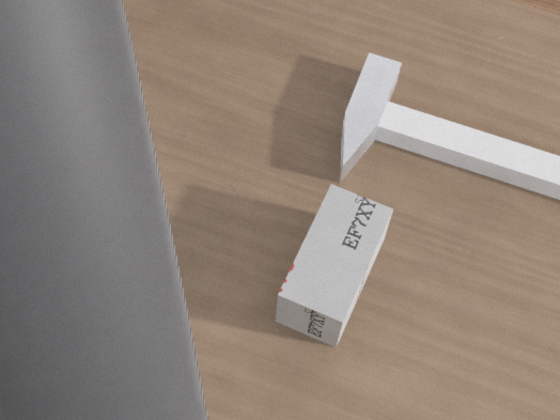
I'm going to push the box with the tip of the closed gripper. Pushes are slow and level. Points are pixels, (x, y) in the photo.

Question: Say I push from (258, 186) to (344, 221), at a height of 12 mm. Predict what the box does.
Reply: It slides, and turns clockwise by about 25° (seen from above).
